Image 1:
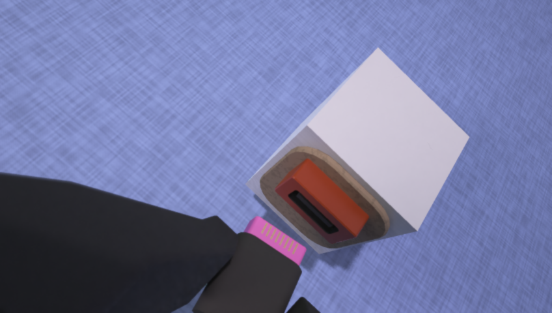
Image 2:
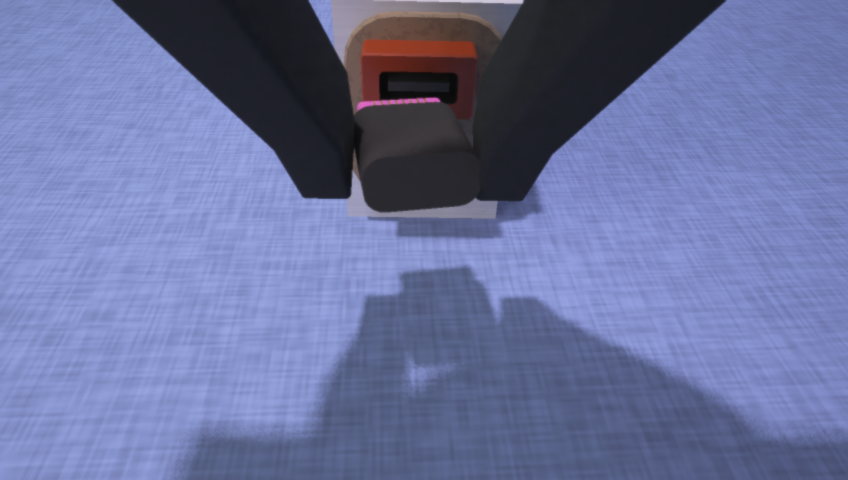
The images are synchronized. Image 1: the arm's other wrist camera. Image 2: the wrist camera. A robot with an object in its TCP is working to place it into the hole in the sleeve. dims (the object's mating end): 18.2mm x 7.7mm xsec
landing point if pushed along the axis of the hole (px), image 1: (302, 203)
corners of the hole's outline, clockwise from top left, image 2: (378, 71), (459, 72), (456, 104), (379, 103)
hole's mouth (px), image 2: (418, 88)
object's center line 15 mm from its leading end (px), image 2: (410, 146)
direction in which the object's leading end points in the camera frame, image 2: [-0.18, -0.57, 0.80]
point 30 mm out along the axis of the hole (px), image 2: (418, 156)
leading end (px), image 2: (399, 115)
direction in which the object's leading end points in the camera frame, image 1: [0.43, -0.72, 0.54]
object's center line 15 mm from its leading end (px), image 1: (254, 280)
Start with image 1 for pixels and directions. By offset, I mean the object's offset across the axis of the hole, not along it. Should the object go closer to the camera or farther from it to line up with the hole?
Farther
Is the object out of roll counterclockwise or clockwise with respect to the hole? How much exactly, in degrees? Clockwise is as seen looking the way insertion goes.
0°
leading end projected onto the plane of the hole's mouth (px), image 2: (400, 89)
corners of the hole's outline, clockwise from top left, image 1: (286, 195), (296, 189), (340, 230), (327, 234)
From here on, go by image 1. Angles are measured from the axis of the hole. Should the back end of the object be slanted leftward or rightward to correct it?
It should be slanted leftward.
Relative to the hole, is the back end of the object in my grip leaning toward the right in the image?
Yes
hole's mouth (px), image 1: (312, 212)
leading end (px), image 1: (277, 234)
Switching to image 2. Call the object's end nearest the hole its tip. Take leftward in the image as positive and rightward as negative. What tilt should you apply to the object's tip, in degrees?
-10°
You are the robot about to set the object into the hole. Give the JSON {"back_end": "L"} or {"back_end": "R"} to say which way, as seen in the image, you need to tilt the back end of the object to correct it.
{"back_end": "L"}
